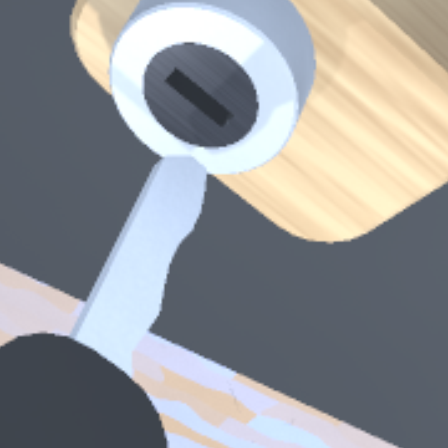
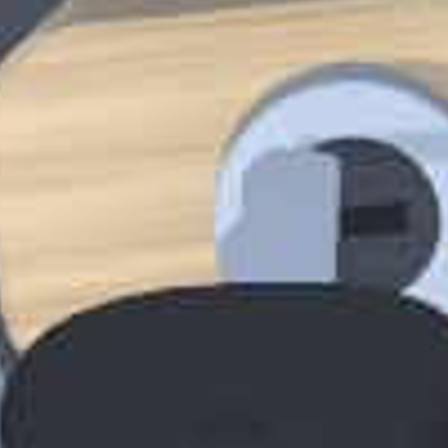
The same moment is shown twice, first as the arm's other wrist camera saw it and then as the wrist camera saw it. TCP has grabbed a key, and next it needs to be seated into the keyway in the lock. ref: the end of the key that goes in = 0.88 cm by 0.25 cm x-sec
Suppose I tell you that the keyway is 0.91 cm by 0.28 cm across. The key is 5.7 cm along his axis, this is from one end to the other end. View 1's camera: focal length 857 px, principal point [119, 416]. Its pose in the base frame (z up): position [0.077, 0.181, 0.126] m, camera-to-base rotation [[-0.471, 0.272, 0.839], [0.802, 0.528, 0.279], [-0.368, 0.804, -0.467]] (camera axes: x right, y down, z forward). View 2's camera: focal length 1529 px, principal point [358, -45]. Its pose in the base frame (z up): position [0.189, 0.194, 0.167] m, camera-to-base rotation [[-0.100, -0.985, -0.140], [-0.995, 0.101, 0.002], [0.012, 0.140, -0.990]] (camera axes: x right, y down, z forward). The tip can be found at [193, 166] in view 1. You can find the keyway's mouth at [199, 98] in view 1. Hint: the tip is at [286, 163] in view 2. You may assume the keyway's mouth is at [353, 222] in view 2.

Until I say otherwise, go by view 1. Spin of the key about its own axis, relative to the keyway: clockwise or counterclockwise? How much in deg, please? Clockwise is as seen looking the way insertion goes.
4° clockwise

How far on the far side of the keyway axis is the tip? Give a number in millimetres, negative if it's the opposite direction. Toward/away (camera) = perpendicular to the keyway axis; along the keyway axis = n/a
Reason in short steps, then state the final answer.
View 1: tip at [193, 166], keyway at [199, 98]
View 2: tip at [286, 163], keyway at [353, 222]
Let g be the gap along the axis, d the offset away from view 1's camera, and s the offset to the right in view 1
s ≈ 3.2 mm
In view 1 it looks 7.6 mm out along the axis: 0.66 g + 0.75 d - 0.02 s = 7.6
In view 2 it looks -4.9 mm out along the axis: 0.31 g - 0.9 d + 0.3 s = -4.9
Solving: g = 3.0 mm, d = 7.6 mm
Answer: 7.6

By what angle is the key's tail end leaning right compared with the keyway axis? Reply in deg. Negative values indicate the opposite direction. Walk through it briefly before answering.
Tip at [193, 166]
30 mm back along its center line: [108, 348]
If it were straight, that would be at [105, 346]
The difference has a component of 4.1 px right
At about 8.96 px/mm, that's 4.1 / 8.96 = 0.5 mm
Its tail end leans asin(0.5 / 30) = 1° that way, so its tip points left
Answer: 1
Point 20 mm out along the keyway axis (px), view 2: [355, 310]
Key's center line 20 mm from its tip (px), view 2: [271, 243]
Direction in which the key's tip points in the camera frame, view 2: [0.00, -0.14, 0.99]
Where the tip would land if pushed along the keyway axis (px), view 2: [287, 153]
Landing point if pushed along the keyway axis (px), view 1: [201, 151]

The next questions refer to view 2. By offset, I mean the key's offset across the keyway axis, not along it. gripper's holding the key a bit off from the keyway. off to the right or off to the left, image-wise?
to the left

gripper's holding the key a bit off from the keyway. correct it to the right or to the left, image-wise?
to the right
